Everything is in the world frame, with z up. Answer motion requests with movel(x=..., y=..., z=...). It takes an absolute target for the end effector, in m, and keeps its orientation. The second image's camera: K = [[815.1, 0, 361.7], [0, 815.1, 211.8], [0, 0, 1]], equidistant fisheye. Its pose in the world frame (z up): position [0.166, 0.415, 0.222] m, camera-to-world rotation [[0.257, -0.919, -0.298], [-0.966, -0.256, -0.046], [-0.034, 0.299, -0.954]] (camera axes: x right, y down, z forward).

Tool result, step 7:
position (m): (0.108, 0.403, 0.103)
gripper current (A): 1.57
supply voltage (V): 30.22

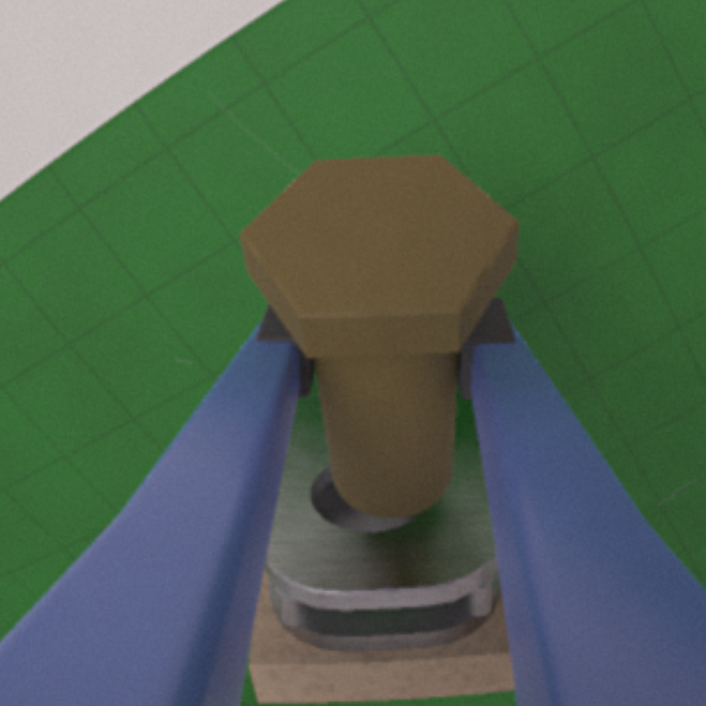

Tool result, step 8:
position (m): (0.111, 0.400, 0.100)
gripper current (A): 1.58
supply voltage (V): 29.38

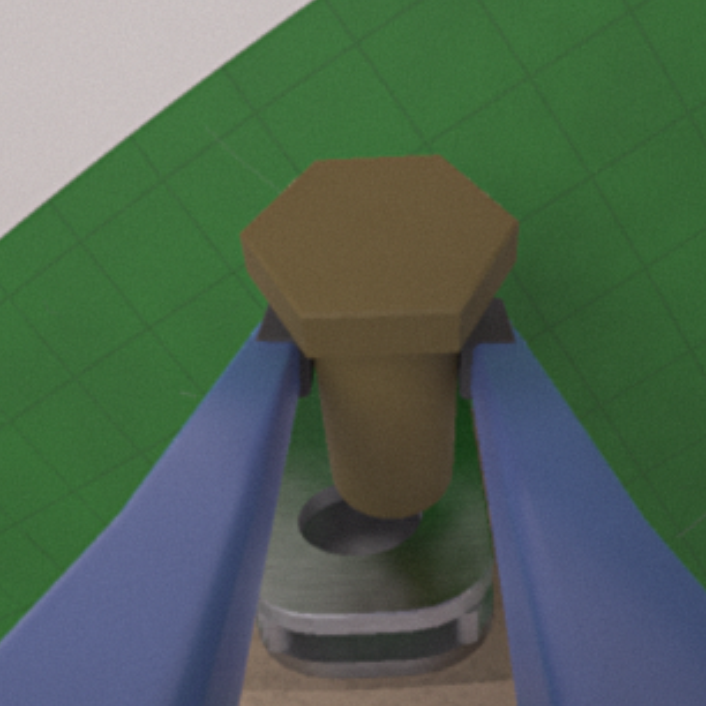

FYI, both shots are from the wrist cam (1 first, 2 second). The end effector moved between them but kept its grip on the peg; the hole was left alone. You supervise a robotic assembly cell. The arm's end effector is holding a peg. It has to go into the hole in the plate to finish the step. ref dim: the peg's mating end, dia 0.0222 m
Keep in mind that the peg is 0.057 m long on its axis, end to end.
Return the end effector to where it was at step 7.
movel(x=0.108, y=0.403, z=0.103)
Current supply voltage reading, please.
29.38 V
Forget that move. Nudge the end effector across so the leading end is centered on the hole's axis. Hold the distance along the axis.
movel(x=0.109, y=0.406, z=0.102)
